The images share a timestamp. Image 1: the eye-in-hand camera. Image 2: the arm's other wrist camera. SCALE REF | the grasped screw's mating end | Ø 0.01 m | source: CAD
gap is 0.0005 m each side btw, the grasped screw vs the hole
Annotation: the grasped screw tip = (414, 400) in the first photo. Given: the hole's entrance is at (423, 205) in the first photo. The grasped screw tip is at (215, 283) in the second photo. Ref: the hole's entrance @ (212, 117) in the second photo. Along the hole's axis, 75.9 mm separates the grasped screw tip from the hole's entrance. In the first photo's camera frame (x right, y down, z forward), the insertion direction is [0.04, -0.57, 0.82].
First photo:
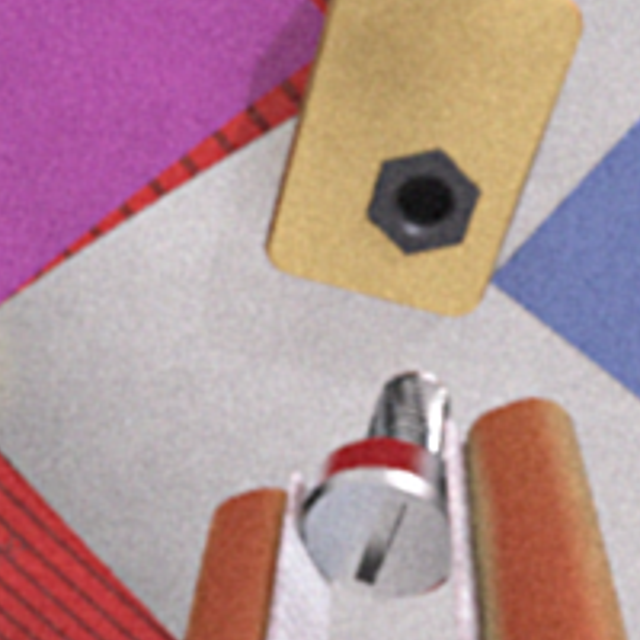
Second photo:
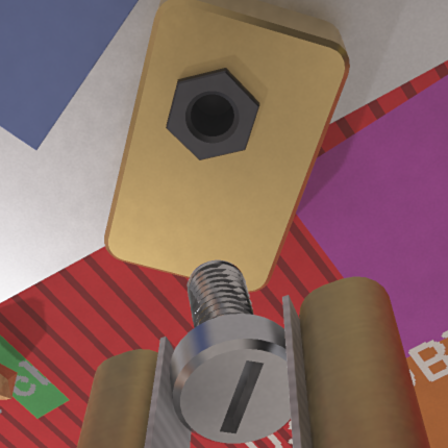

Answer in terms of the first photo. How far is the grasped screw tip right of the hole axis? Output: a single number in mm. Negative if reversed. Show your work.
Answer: Tip at (414, 400), hole at (423, 205)
Gap along the axis ≈ 75.9 mm
Pushed straight in, it lands at (407, 202)
Its miss has a component of 15.3 px left
Scale that way ≈ 4.95 px/mm
Offset = 15.3 / 4.95 = 3.1 mm
Answer: -3.1

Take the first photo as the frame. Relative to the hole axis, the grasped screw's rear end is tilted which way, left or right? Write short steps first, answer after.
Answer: Tip at (414, 400)
30 mm back along its center line: (379, 542)
If it were straight, that would be at (418, 544)
The difference has a component of 39.4 px left
At about 9.01 px/mm, that's 39.4 / 9.01 = 4.4 mm
Its rear end leans asin(4.4 / 30) = 8° that way, so its tip points right
Answer: left

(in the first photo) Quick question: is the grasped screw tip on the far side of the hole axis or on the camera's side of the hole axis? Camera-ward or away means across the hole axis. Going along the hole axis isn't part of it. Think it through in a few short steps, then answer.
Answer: The first photo: tip at (414, 400), hole at (423, 205)
The second photo: tip at (215, 283), hole at (212, 117)
Let g be the gap along the axis, d the offset away from the first photo's camera, and s the offset to the right in the first photo
s ≈ -3.1 mm
In the first photo it looks 26.1 mm out along the axis: 0.36 g + 0.93 d + 0.02 s = 26.1
In the second photo it looks 27.1 mm out along the axis: 0.35 g - 0.92 d + 0.16 s = 27.1
Solving: g = 75.7 mm, d = -1.2 mm
Answer: camera's side
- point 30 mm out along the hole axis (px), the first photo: (428, 265)
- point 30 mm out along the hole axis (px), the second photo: (207, 167)
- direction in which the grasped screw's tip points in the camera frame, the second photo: [-0.11, -0.56, 0.82]
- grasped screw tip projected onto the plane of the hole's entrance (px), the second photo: (224, 119)
